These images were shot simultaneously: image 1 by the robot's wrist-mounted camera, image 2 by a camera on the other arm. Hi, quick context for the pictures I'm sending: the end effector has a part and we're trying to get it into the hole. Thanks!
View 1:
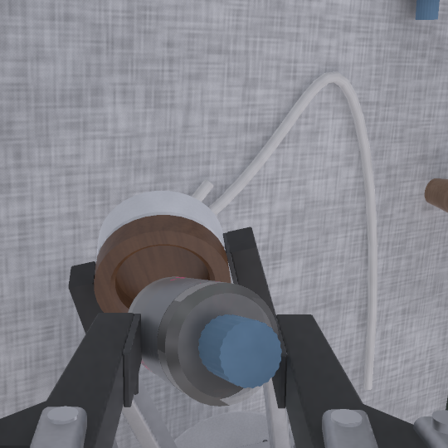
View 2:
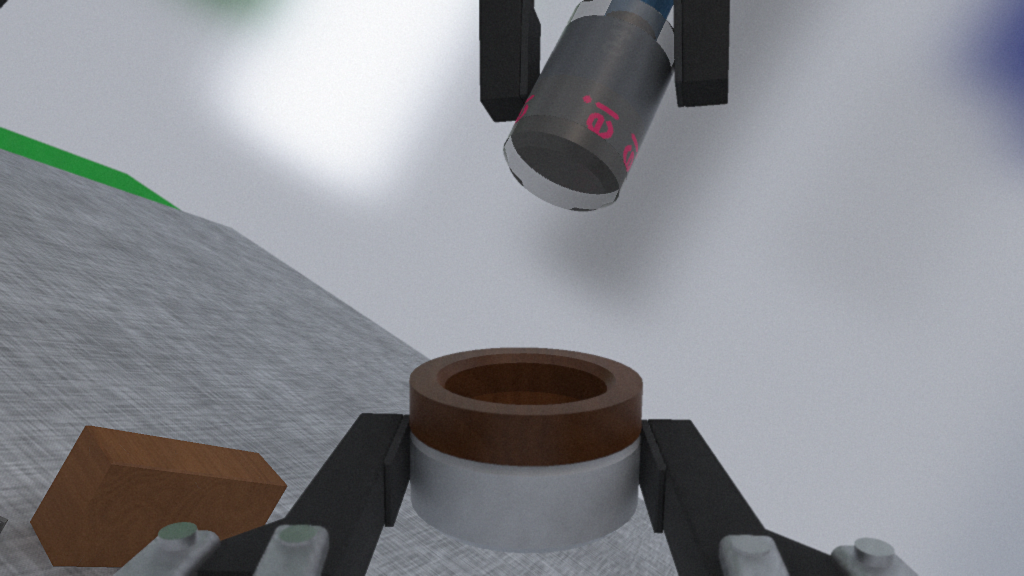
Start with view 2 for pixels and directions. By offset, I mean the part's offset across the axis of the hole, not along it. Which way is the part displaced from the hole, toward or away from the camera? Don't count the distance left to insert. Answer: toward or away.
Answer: away
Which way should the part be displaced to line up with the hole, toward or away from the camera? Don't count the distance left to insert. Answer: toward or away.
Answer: toward
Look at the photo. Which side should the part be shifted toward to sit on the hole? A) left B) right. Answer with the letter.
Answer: A
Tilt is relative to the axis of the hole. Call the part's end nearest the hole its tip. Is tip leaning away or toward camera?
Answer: toward
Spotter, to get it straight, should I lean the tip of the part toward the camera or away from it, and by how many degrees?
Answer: Away from the camera, 33°
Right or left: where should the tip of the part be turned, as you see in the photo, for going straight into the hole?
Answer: right
